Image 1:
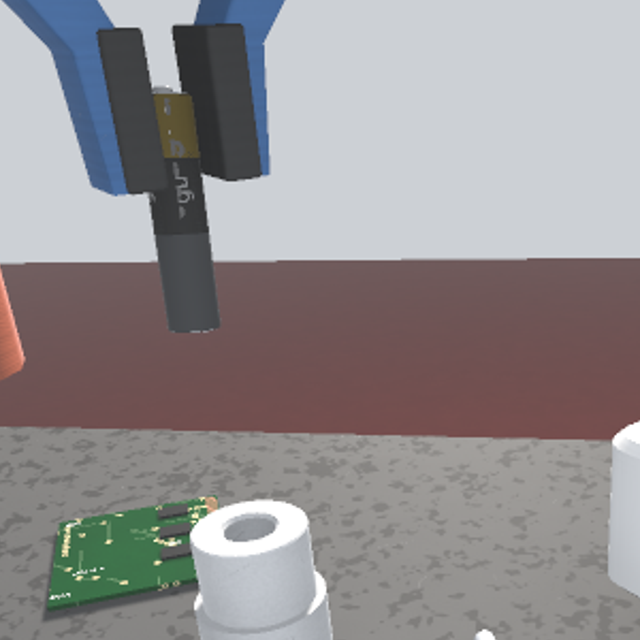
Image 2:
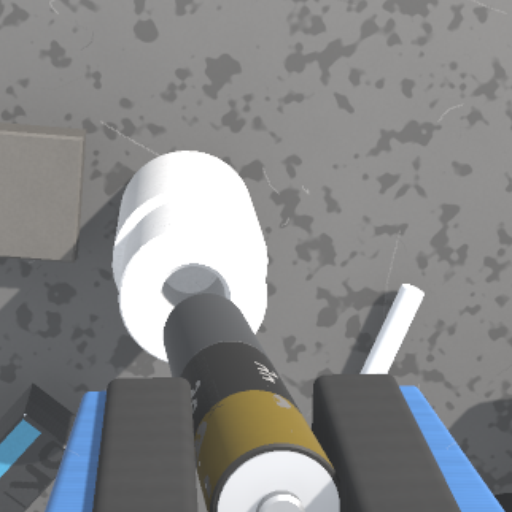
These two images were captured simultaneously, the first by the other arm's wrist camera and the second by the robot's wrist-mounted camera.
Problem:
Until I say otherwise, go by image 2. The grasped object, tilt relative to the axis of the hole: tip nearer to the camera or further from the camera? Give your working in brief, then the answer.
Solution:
If it were straight, the grasped object would be seen about 24° from end-on
It's seen about 19° from end-on
Its tail end leans 24 - 19 = 5° nearer to the camera, so its tip points further from the camera
So: Further

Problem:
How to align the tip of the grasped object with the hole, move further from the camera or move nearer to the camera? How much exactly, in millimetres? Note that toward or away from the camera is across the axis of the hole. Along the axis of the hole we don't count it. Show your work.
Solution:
Image 2: tip at (205, 334), hole at (193, 299)
Image 1: tip at (195, 329), hole at (249, 526)
Let g be the gap along the axis, d the offset away from image 2's camera, and s the offset to the right in image 2
s ≈ 1.3 mm
In image 2 it looks 4.3 mm out along the axis: 0.38 g + 0.93 d - 0.01 s = 4.3
In image 1 it looks 41.6 mm out along the axis: 0.88 g - 0.42 d + 0.2 s = 41.6
Solving: g = 41.2 mm, d = -12.2 mm
So: 12.2 mm further

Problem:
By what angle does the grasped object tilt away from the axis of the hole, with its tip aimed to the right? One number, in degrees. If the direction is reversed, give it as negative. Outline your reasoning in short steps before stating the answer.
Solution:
Tip at (205, 334)
30 mm back along its center line: (247, 434)
If it were straight, that would be at (219, 470)
The difference has a component of 30.8 px to the right
At about 10.98 px/mm, that's 30.8 / 10.98 = 2.8 mm
Its tail end leans asin(2.8 / 30) = 5° that way, so its tip points to the left
So: -5

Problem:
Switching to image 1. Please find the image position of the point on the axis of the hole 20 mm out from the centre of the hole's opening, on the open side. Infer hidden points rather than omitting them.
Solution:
(234, 442)

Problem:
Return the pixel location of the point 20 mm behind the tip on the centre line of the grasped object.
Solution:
(181, 227)

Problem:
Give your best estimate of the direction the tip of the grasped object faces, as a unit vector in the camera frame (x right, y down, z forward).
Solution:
[0.04, 0.94, 0.33]

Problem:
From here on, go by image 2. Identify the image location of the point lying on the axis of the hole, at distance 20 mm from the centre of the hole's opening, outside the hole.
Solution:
(197, 350)

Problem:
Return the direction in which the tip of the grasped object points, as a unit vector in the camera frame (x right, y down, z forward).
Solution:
[-0.10, -0.11, 0.99]

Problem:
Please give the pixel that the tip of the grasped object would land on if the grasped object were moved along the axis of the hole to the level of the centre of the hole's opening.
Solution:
(194, 231)

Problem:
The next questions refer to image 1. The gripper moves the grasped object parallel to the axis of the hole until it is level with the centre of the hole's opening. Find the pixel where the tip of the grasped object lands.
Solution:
(227, 506)

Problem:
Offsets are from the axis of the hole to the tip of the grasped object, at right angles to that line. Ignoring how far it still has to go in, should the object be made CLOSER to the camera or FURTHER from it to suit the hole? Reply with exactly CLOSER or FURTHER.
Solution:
CLOSER

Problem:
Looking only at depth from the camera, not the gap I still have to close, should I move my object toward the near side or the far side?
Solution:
Toward the near side.
